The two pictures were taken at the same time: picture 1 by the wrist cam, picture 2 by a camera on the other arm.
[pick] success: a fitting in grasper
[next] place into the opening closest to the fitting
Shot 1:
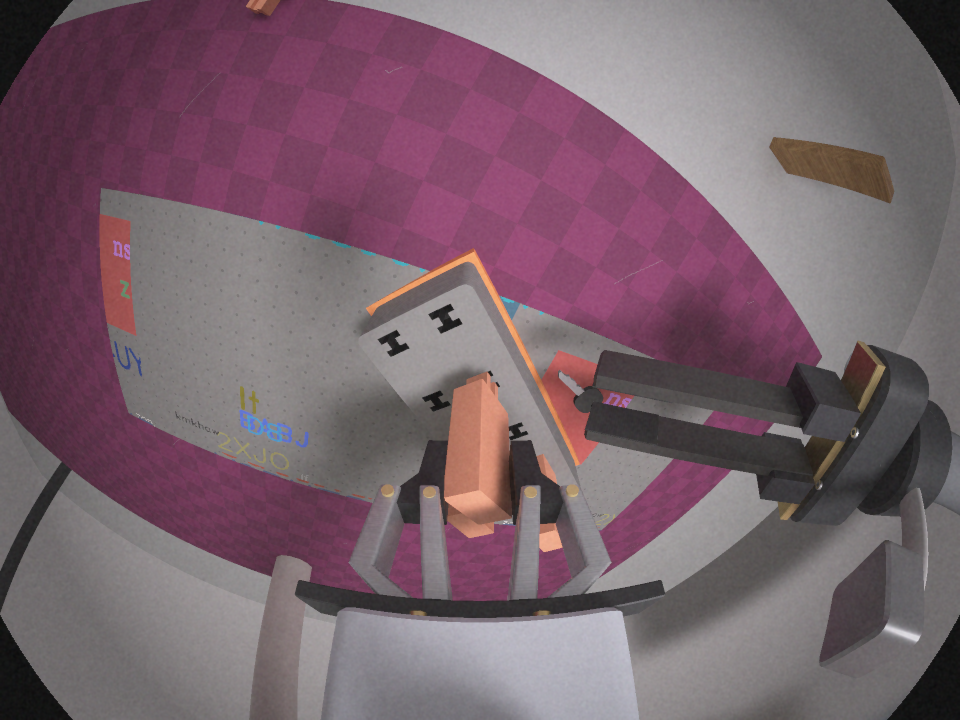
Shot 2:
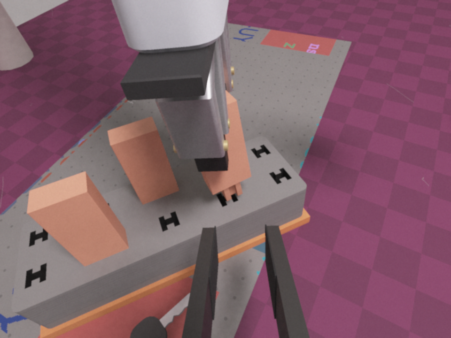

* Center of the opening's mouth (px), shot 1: (485, 382)
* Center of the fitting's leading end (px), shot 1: (482, 382)
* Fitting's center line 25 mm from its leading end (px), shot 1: (481, 420)
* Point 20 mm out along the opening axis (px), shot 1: (485, 408)
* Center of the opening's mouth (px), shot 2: (227, 197)
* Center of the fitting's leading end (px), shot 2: (231, 192)
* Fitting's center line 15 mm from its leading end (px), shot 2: (227, 177)
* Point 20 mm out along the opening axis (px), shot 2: (223, 178)
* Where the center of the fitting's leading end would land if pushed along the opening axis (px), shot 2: (231, 195)
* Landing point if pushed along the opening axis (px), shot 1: (482, 377)
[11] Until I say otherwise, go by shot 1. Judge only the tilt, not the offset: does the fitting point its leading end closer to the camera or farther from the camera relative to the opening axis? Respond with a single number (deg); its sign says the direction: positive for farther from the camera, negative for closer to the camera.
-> -5
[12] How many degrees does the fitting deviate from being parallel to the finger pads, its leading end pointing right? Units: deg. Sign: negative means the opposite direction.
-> 1
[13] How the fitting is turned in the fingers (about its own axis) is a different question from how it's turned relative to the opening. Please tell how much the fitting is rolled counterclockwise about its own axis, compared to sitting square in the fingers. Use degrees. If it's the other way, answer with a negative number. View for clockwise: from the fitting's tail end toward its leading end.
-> 28
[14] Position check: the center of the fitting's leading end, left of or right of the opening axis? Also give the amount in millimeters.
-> 1.4 mm left
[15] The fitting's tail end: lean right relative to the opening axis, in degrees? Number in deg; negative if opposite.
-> -1
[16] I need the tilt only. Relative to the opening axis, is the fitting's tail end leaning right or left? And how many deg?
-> 1° left
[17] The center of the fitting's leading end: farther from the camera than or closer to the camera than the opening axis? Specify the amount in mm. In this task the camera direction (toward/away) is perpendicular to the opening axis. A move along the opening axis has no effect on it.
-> 3.3 mm closer
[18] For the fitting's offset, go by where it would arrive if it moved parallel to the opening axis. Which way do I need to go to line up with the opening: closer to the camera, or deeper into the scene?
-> Deeper into the scene.
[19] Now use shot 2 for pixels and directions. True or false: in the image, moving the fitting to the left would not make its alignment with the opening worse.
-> True
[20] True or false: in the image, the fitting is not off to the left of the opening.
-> True
